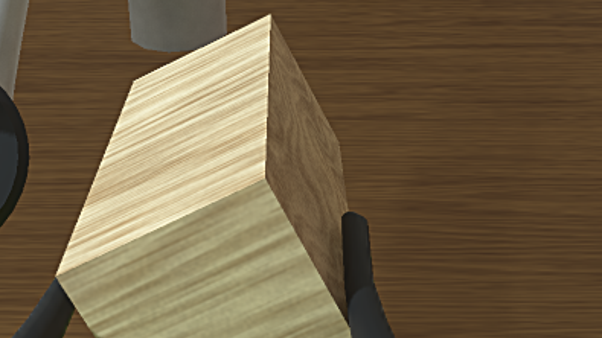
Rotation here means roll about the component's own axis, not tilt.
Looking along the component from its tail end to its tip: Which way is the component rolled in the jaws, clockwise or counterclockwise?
Counterclockwise
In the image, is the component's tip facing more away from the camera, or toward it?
Away
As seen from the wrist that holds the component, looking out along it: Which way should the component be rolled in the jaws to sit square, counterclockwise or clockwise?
Clockwise
